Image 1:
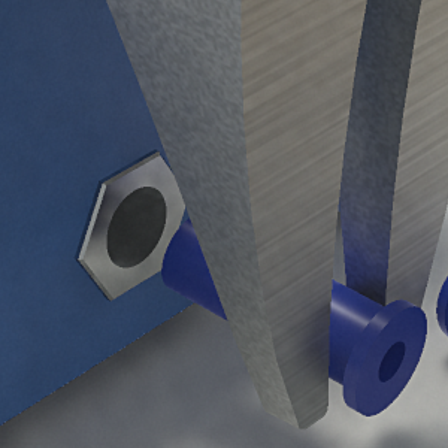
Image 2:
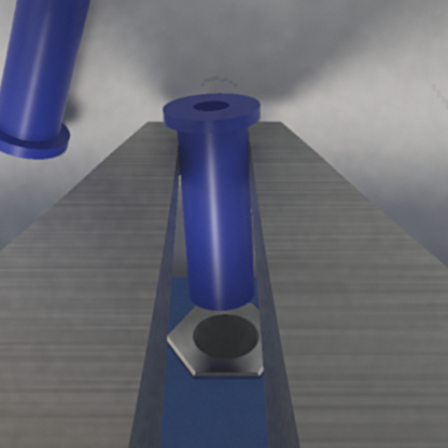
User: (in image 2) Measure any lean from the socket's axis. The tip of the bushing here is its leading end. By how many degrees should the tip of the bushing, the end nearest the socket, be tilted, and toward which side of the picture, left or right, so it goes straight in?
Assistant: 3° to the left

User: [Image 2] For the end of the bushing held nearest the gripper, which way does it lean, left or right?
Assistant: left

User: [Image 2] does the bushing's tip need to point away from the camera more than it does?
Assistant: yes

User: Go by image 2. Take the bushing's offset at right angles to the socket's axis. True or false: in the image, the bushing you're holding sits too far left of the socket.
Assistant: True

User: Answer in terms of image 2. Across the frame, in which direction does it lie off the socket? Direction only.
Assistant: left
